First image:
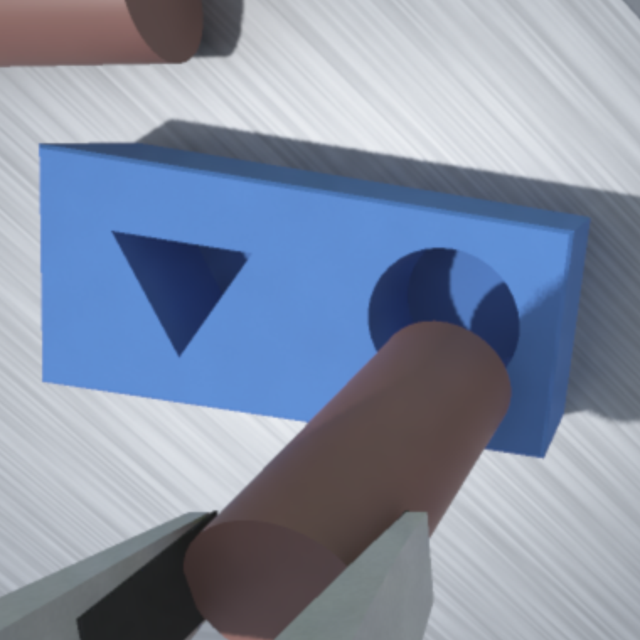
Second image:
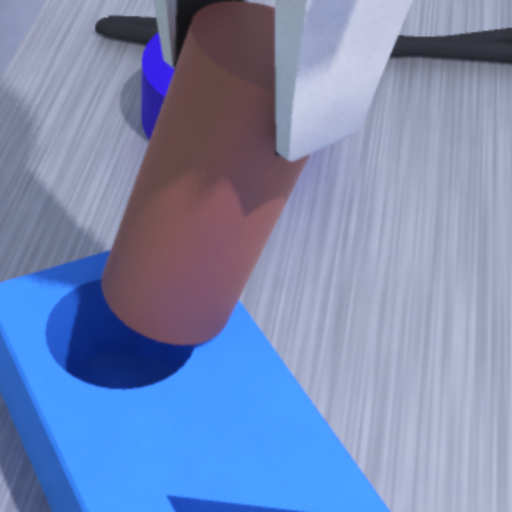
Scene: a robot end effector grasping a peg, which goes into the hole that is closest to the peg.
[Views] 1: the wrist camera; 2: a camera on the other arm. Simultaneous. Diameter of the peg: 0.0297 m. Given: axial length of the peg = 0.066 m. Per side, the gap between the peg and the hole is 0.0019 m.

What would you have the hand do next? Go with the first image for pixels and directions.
Tilt the peg's rear end 7.5 degrees to the right and 13.4 degrees toward the top of the picture, pivoting on its tip. Move the peg 12 mm toward the top of the picture. Then push it straight in.

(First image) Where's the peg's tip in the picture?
[445, 382]

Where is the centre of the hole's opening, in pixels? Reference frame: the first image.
[443, 323]

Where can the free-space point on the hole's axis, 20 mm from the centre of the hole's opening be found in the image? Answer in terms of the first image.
[415, 345]

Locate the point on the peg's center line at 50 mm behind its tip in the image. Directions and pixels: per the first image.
[330, 530]

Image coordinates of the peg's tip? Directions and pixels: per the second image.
[165, 294]

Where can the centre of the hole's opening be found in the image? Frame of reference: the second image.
[120, 330]

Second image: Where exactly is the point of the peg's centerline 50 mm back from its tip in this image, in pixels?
[241, 115]

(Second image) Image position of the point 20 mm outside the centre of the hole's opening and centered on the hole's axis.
[120, 265]

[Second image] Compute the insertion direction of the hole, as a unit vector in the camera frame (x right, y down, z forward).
[0.08, 0.73, 0.68]

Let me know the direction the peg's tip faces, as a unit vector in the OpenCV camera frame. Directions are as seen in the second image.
[-0.19, 0.71, 0.68]

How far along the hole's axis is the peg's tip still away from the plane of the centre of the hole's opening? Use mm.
4 mm

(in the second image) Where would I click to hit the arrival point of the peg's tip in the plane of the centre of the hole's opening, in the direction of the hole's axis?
[165, 306]

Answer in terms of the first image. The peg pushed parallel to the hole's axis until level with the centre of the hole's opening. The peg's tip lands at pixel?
[450, 376]
